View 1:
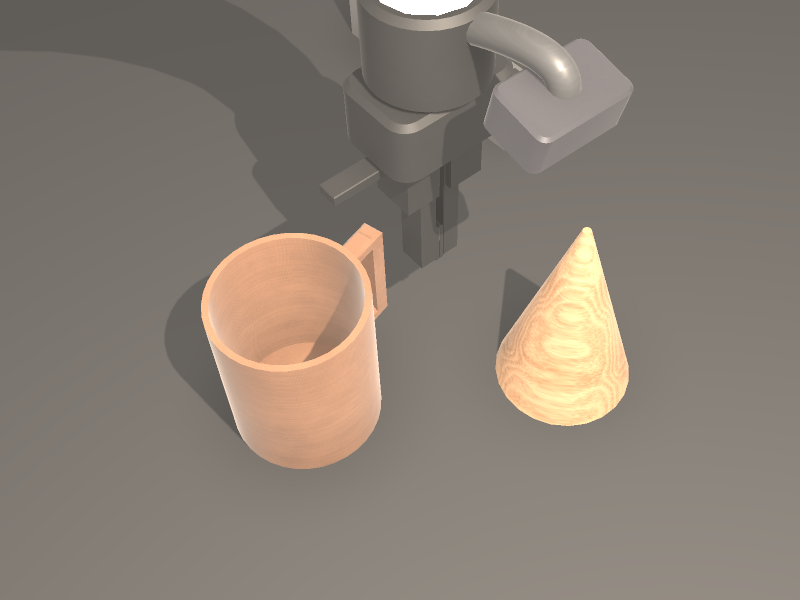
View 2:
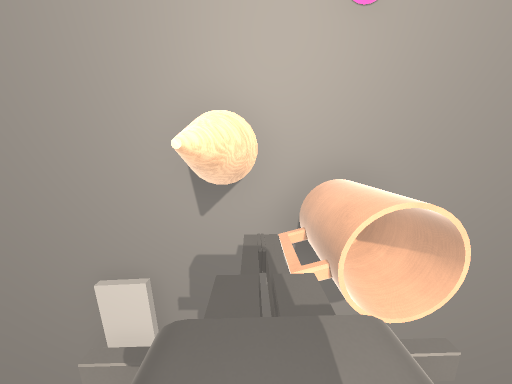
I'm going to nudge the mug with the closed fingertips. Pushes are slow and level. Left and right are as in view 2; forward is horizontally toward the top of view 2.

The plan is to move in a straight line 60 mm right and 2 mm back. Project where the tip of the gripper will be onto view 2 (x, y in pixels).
(336, 244)

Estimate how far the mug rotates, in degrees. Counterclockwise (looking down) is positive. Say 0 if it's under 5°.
0

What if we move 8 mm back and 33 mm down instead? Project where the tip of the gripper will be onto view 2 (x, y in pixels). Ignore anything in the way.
(258, 234)

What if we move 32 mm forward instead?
(260, 203)

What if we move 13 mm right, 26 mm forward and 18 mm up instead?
(281, 218)

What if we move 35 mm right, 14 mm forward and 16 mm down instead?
(301, 218)
